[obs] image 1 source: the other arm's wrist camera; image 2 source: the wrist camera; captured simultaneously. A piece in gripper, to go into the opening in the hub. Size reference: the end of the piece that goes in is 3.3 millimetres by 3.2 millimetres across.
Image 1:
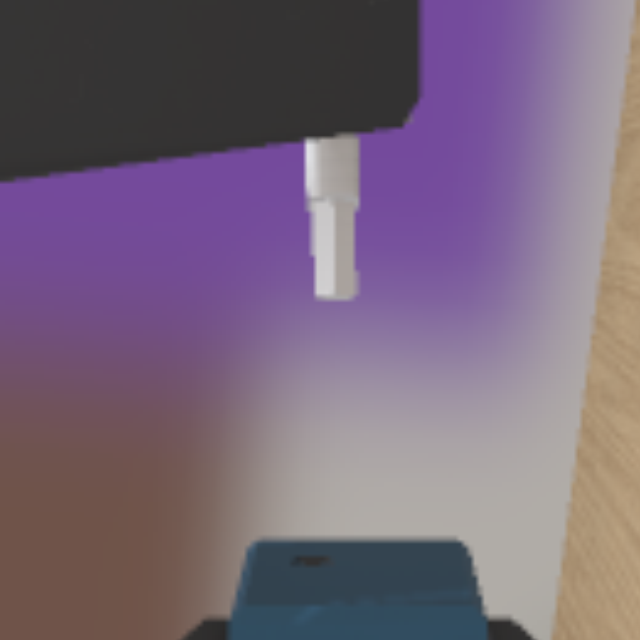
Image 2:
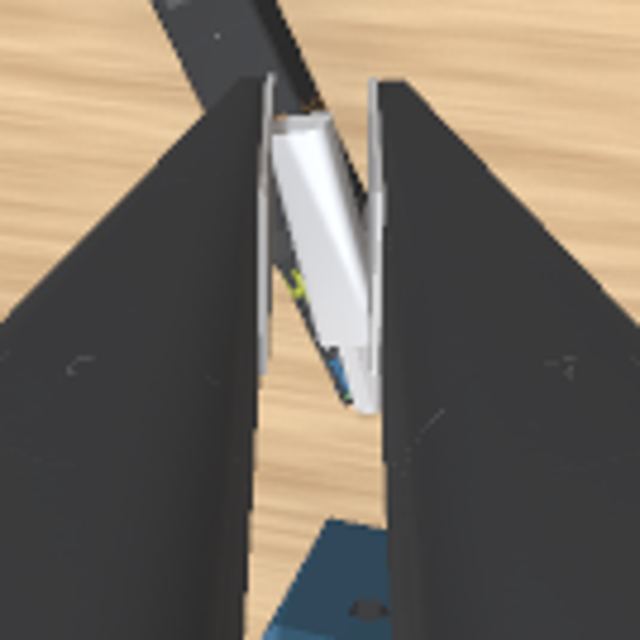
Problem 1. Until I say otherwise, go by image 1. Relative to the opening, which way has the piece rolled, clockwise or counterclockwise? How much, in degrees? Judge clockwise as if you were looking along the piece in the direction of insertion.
Unclear from this view: somewhere between 28° clockwise and 5° counterclockwise. A closer look or another angle would help.
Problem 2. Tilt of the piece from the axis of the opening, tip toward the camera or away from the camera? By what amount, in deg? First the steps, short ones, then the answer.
If it were straight, the piece would be seen about 85° from end-on
It's seen about 99° from end-on
Its rear end leans 99 - 85 = 14° away from the camera, so its tip points toward the camera
Answer: Toward, 14°
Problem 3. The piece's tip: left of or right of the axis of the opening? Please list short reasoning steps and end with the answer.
Tip at [335, 297], opening at [312, 560]
Gap along the axis ≈ 21.7 mm
Pushed straight in, it lands at [336, 558]
Its miss has a component of 23.6 px right
Scale that way ≈ 11.84 px/mm
Offset = 23.6 / 11.84 = 2.0 mm
Answer: Right
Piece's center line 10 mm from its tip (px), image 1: [332, 171]
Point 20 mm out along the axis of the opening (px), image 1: [310, 318]
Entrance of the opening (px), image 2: [368, 609]
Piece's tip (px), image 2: [373, 405]
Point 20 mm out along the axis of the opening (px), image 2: [372, 433]
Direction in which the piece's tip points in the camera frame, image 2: [0.24, 0.90, 0.37]
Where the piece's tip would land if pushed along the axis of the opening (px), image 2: [369, 595]
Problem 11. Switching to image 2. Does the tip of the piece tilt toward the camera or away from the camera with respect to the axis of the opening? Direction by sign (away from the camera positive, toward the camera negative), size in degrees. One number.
-3
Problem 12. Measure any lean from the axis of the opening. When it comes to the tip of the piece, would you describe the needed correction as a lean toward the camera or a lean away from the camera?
Away
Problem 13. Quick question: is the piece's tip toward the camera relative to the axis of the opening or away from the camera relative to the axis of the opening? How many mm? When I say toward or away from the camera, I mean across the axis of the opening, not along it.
Away, 2.1 mm
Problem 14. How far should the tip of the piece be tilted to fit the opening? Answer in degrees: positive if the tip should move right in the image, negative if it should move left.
-14°
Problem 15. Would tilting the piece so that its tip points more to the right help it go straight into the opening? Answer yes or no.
no
